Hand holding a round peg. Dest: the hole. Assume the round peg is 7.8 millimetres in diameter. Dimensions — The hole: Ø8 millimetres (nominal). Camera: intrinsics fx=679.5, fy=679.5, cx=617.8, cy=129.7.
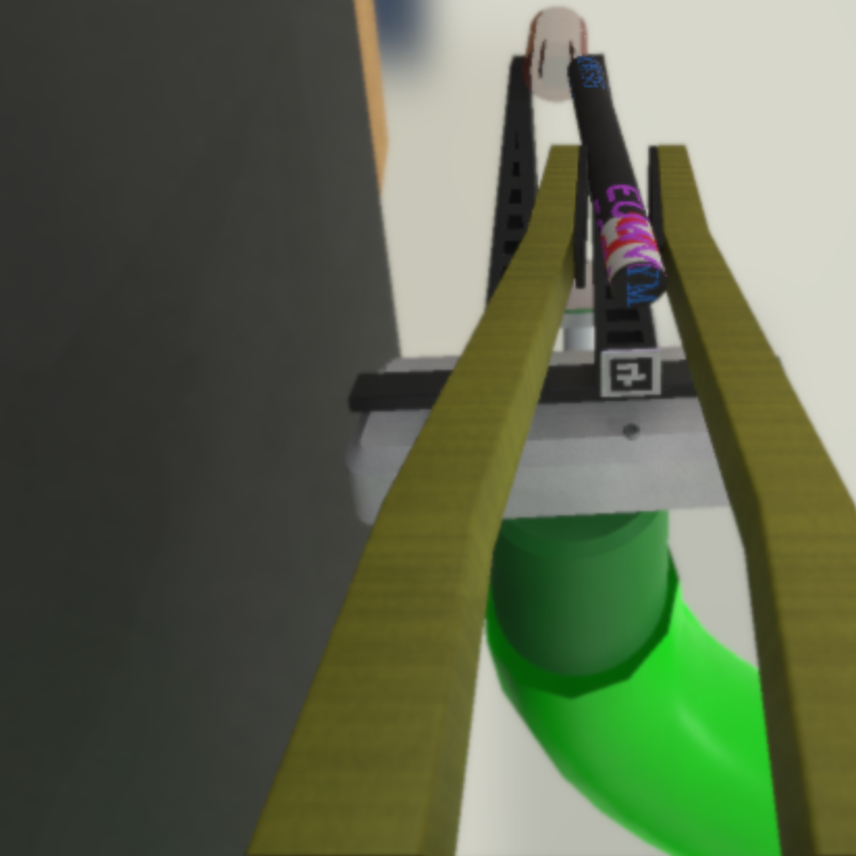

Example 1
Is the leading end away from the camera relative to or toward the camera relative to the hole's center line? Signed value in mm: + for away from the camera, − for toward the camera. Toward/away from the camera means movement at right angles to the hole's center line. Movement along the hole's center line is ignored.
-3.2
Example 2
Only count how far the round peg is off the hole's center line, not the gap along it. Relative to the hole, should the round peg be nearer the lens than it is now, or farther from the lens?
Farther
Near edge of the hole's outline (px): (556, 57)
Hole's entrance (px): (556, 73)
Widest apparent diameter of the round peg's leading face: 36 px
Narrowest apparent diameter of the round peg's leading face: 32 px
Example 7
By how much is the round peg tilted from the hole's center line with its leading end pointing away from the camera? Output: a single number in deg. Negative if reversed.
-1
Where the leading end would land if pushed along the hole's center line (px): (584, 61)
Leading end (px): (584, 71)
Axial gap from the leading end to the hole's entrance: 5.5 mm
